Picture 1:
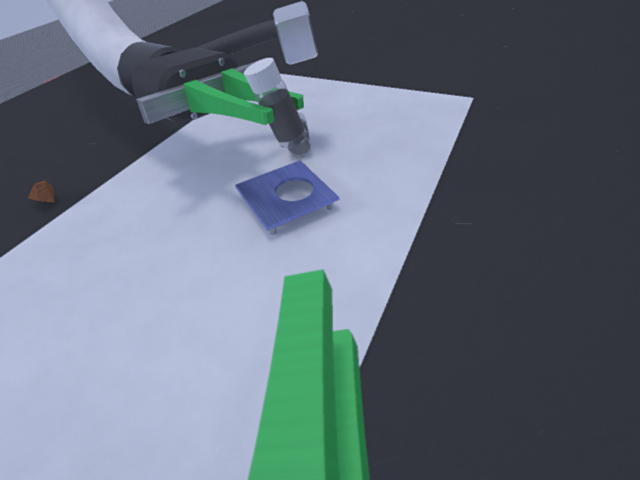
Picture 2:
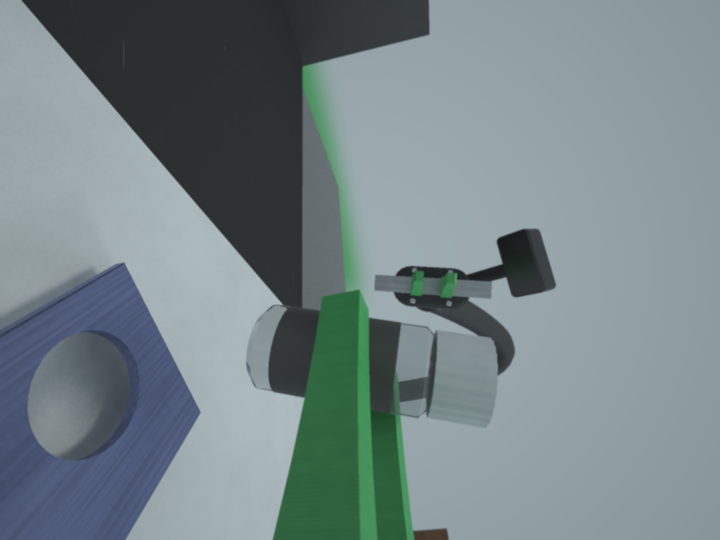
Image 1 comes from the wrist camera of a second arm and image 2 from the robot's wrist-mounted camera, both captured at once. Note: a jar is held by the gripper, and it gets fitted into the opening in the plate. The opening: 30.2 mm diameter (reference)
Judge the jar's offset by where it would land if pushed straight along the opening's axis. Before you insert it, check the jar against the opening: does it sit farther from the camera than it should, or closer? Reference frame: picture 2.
Farther

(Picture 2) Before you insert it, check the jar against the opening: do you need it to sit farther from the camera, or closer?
Closer

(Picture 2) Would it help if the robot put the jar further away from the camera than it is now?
No

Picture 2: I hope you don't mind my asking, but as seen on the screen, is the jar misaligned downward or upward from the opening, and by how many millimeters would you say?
Upward, 5.3 mm

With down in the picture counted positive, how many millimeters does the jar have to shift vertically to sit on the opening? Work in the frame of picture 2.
5.3 mm

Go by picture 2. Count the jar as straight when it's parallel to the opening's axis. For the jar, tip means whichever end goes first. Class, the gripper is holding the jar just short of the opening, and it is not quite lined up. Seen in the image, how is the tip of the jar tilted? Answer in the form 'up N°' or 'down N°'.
up 17°

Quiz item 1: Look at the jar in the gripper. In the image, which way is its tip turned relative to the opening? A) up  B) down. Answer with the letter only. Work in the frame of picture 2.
A

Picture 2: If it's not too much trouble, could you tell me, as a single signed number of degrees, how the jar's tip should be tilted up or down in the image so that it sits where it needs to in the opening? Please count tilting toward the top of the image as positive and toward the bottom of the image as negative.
-17°
